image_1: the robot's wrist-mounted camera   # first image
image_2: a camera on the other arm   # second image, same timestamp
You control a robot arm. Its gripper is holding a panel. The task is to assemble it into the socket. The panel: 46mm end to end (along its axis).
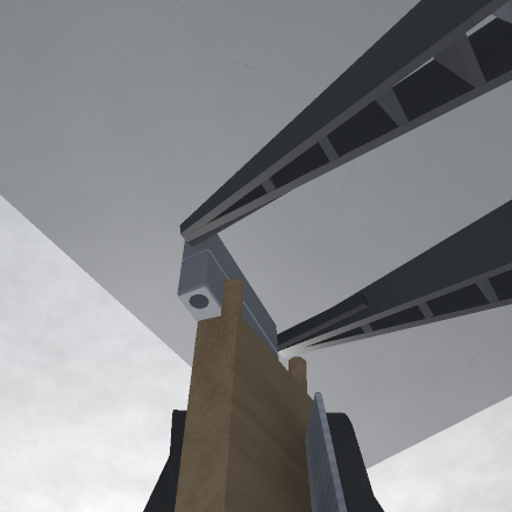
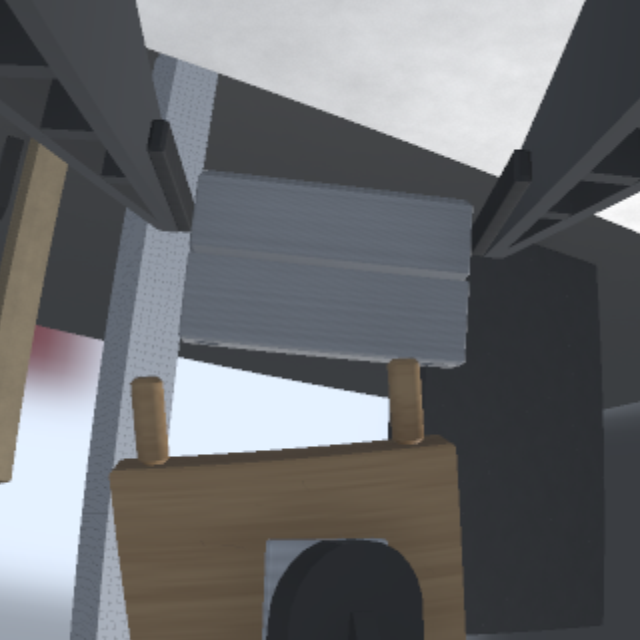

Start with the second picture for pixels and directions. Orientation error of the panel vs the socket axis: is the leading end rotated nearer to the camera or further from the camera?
nearer
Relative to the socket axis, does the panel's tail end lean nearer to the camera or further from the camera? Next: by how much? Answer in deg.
9° further
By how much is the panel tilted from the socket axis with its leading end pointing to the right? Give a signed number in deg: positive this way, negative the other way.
-9
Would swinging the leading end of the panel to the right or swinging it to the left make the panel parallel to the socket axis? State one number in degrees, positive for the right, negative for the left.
9
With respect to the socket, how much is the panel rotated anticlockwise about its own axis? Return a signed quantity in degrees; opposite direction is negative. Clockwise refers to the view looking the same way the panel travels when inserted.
0
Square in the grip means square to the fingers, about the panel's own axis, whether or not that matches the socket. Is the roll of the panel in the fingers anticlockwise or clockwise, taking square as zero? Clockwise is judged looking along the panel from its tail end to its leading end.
anticlockwise
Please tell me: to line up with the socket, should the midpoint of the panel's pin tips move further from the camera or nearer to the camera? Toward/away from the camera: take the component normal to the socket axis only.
further
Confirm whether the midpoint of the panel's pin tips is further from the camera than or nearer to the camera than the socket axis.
nearer
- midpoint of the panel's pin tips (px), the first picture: x=268, y=324
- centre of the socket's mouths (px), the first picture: x=232, y=347
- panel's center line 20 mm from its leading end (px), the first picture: x=266, y=413
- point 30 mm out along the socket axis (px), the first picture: x=230, y=467
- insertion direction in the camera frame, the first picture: [0.08, -0.57, 0.82]
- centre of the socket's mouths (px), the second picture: x=321, y=354
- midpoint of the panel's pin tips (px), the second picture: x=275, y=369
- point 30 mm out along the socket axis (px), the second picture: x=303, y=567
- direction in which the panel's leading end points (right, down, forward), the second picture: [-0.07, -0.99, 0.07]
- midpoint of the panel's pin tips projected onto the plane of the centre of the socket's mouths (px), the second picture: x=277, y=341
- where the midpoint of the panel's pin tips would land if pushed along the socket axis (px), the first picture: x=267, y=312
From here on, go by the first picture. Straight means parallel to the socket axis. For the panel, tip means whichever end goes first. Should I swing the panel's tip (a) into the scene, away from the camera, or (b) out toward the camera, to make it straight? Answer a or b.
a
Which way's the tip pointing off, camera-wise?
Toward the camera.
